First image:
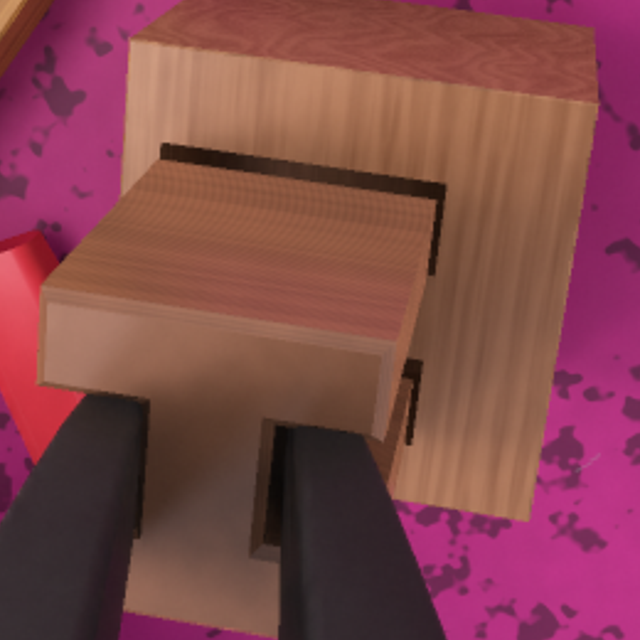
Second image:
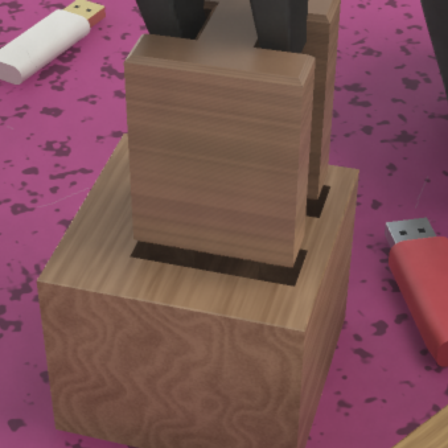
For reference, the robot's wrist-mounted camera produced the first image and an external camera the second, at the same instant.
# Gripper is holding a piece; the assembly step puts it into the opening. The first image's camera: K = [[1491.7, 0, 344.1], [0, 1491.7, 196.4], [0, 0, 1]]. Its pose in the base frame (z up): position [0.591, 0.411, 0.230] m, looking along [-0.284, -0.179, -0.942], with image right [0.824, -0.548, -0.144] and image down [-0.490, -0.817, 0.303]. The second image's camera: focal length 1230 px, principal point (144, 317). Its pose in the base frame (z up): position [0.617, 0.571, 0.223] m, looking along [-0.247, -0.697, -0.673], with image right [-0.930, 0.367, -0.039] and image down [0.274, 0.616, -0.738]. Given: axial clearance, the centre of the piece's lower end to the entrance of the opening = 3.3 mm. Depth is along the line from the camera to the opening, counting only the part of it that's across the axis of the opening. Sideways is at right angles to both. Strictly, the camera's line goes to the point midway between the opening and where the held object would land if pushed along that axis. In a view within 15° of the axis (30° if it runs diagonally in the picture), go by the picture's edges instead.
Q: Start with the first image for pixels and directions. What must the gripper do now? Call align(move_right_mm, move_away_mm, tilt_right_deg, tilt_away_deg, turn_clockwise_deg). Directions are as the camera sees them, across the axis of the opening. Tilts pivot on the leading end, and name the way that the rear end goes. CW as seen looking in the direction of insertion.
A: align(0.0, 0.0, 0, 0, 0)
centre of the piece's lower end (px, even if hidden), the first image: (284, 306)
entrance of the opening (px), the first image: (288, 297)
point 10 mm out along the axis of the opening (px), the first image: (274, 326)
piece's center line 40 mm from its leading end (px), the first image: (215, 448)
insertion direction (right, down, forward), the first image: [0.14, -0.30, 0.94]
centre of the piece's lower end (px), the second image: (233, 209)
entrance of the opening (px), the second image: (233, 220)
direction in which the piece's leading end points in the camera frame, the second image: [0.04, 0.74, 0.67]
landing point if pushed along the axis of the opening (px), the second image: (233, 220)
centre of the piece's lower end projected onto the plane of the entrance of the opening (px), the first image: (289, 297)
